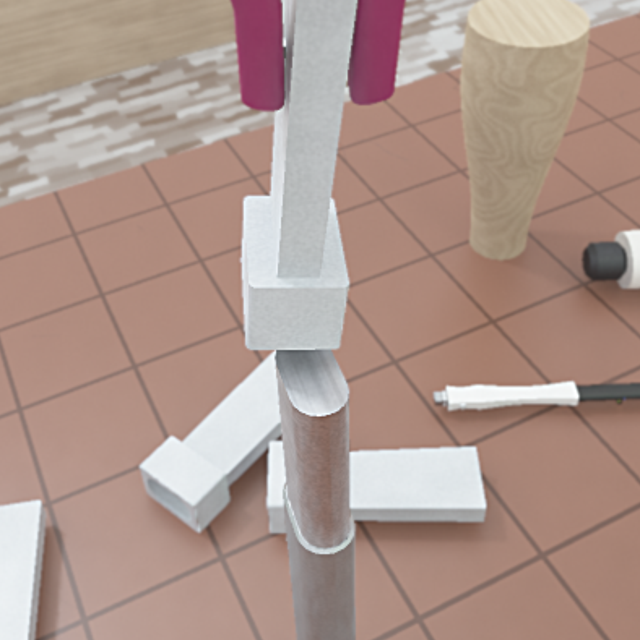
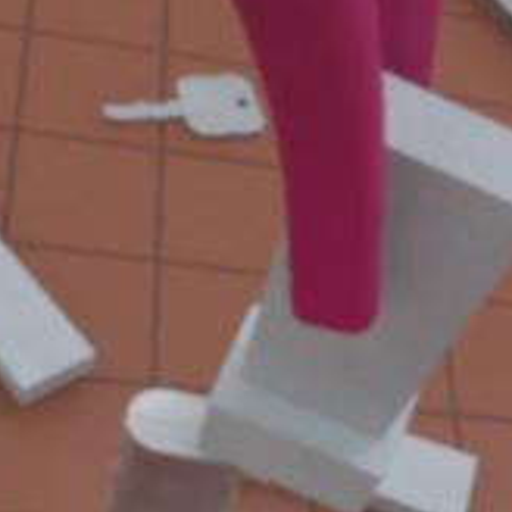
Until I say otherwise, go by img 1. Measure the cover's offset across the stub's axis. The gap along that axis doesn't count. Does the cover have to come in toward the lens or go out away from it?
in

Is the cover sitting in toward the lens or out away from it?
out

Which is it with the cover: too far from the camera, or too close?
Too far from the camera, 13.4 mm.

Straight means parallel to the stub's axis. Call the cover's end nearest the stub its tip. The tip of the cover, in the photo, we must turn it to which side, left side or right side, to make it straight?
right

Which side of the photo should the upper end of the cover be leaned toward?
The left.

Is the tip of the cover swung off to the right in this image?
No.

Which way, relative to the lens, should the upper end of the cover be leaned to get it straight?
Toward the lens

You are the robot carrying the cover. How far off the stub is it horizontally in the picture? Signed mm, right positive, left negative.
-3.1 mm

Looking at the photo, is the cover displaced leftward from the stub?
Yes

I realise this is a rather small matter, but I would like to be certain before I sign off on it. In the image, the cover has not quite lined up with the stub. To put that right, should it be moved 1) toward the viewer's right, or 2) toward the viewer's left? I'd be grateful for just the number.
1

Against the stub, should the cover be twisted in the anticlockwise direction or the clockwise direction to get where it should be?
anticlockwise

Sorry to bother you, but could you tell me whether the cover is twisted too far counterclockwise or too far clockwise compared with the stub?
Clockwise

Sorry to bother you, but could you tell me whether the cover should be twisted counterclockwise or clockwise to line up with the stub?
Counterclockwise
